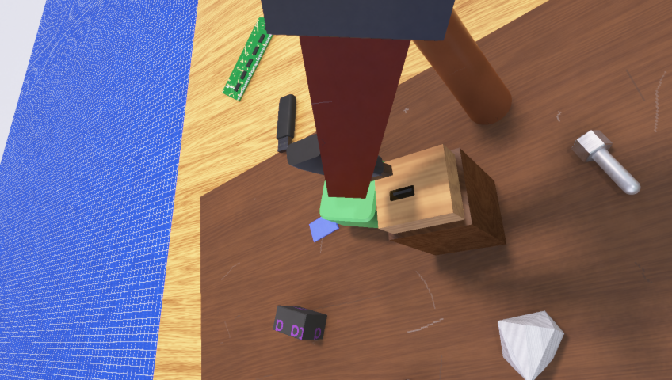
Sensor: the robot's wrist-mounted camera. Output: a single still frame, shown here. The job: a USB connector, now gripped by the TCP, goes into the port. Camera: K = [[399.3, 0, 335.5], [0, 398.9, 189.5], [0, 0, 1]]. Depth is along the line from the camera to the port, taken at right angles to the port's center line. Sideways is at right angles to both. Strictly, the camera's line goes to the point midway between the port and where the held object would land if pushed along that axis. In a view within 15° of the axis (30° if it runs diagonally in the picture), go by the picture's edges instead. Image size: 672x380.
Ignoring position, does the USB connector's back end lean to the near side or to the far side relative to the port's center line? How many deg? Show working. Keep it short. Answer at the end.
If it were straight, the USB connector would be seen about 35° from end-on
It's seen about 31° from end-on
Its back end leans 35 - 31 = 4° to the near side, so its tip points to the far side
So: Near side, 4 degrees
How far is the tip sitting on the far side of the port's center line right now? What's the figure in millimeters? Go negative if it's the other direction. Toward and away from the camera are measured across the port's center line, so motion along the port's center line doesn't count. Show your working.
Tip at (380, 173), port at (401, 193)
Gap along the axis ≈ 17.1 mm
Pushed straight in, it lands at (398, 184)
Its miss has a component of 6.8 px to the far side
Scale that way ≈ 1.83 px/mm
Offset = 6.8 / 1.83 = 3.7 mm
So: 3.7
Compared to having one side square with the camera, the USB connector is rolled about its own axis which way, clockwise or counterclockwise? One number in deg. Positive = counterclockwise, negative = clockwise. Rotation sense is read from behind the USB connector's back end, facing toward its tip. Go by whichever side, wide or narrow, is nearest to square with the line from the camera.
30
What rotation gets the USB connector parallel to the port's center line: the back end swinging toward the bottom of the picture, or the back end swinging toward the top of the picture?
Up
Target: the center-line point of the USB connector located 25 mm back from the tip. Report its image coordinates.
(348, 163)
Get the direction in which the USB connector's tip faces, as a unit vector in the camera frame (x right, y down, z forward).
[0.58, 0.12, 0.80]
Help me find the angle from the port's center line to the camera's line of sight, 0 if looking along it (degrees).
32 degrees
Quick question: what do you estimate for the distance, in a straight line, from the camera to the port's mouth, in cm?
18.8 cm
